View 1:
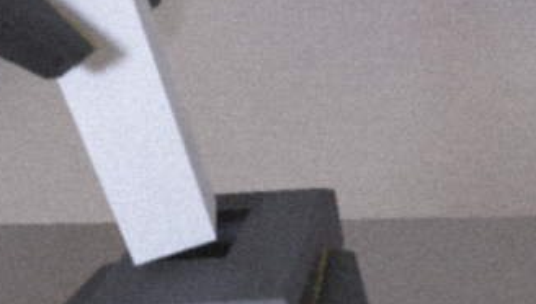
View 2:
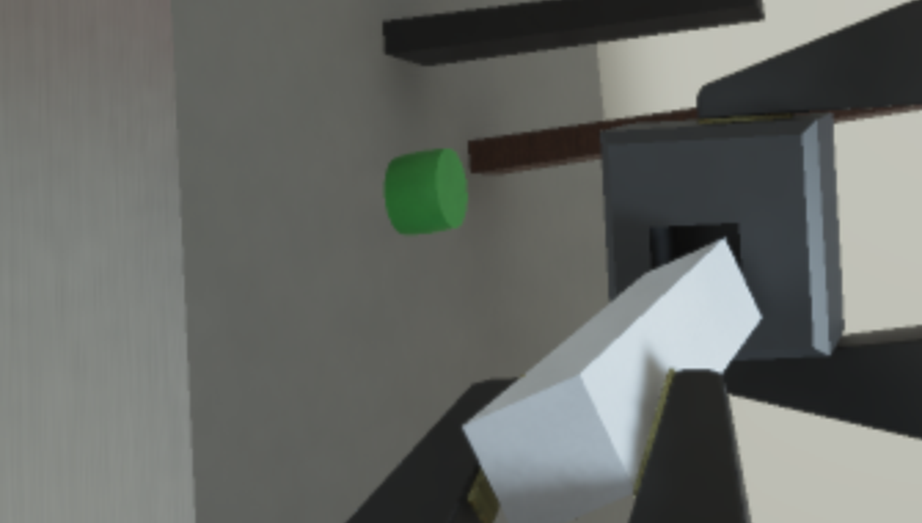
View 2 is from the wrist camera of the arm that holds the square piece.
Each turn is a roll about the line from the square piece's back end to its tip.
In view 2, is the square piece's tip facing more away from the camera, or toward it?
Away
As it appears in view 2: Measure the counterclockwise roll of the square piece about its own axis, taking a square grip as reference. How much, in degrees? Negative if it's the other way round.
21
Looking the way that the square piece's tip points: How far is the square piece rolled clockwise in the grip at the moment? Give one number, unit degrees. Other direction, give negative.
-21
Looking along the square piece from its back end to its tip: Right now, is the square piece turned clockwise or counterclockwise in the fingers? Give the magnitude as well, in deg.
Counterclockwise, 21°
